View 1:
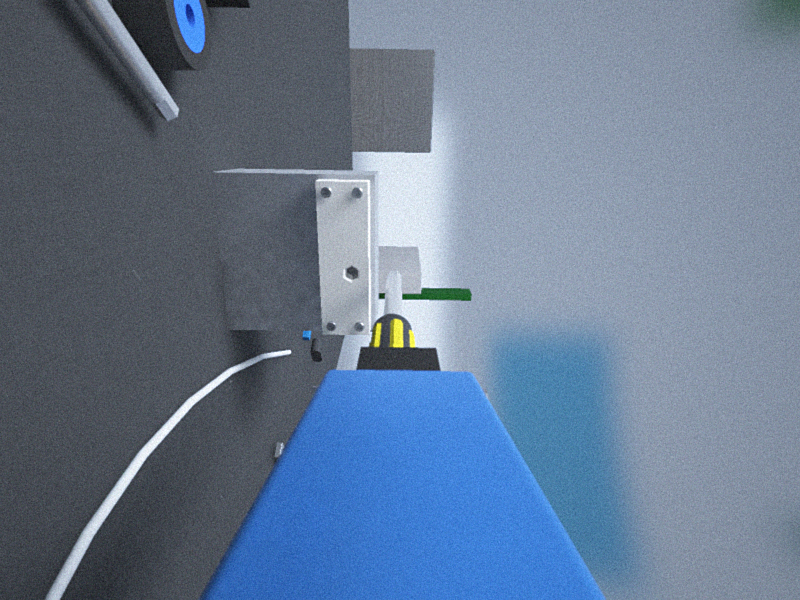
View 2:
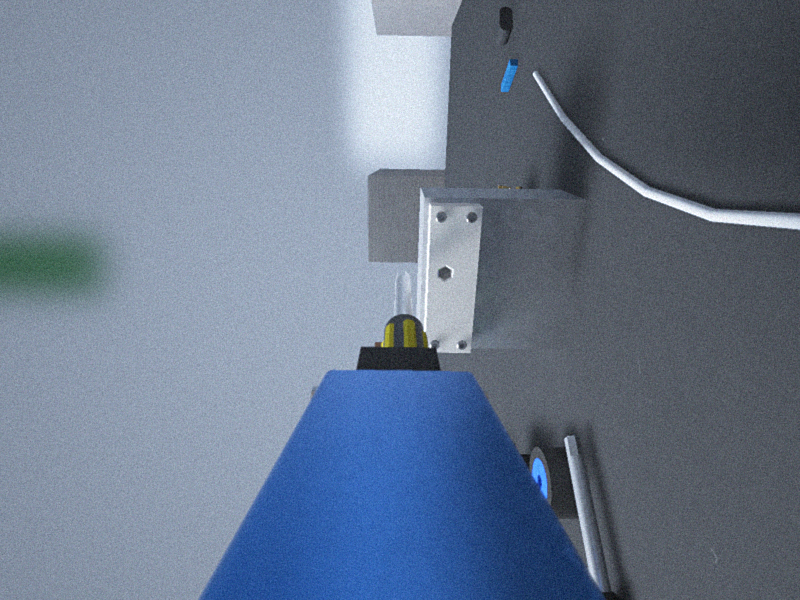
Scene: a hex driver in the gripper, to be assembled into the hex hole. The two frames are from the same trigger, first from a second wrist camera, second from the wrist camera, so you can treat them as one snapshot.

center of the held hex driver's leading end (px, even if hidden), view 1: (394, 276)
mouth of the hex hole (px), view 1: (351, 273)
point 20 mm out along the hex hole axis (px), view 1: (347, 284)
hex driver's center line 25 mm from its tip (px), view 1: (393, 292)
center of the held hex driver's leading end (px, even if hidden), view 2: (402, 276)
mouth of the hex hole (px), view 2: (445, 273)
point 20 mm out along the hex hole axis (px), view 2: (449, 285)
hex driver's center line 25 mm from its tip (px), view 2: (403, 292)
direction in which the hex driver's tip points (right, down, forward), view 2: [0.00, -0.35, 0.94]
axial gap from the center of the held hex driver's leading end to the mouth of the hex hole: 5.6 mm
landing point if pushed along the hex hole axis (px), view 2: (402, 273)
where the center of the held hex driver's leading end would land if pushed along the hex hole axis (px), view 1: (394, 273)
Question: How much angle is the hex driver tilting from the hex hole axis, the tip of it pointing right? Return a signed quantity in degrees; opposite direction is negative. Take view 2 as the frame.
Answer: 0.0
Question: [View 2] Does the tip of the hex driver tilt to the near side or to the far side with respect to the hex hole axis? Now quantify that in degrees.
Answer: 1.2° to the far side
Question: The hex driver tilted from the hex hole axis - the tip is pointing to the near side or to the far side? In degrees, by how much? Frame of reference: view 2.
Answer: 1.2° to the far side
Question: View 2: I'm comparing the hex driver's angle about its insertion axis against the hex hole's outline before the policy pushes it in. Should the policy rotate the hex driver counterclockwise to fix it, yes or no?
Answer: Yes.
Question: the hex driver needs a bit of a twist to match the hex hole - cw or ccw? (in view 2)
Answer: ccw
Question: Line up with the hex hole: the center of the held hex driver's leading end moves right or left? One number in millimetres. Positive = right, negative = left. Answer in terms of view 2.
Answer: 22.9
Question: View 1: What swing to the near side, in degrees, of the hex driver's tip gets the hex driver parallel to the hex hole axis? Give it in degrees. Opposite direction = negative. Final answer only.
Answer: -1.1
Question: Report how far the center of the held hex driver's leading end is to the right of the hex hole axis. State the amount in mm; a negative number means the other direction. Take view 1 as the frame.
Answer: 22.7
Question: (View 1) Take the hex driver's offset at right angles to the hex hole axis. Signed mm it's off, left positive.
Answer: -22.7 mm
